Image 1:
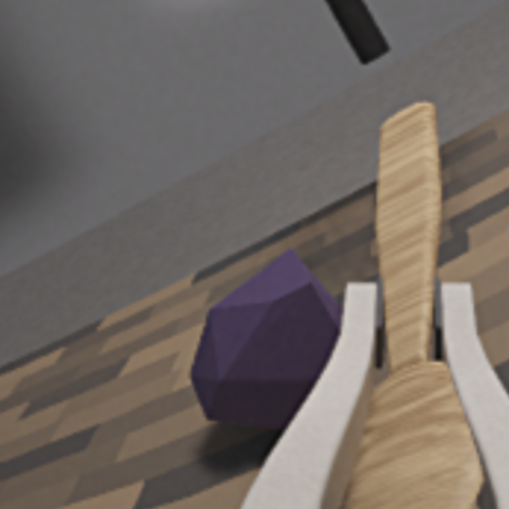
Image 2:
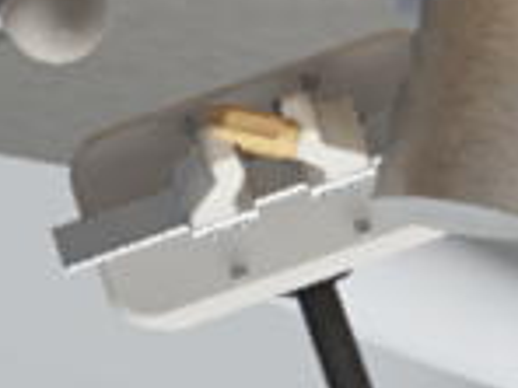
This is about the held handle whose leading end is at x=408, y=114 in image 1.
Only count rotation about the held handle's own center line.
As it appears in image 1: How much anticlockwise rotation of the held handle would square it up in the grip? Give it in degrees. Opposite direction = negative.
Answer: -31.8
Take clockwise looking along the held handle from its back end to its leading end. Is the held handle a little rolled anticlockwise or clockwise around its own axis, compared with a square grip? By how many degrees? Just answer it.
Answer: anticlockwise, 31.8°
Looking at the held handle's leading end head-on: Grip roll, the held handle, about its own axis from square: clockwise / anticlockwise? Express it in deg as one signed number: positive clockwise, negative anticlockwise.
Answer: 31.8
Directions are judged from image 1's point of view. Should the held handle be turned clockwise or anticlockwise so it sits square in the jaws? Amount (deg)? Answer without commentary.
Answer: clockwise, 31.8°
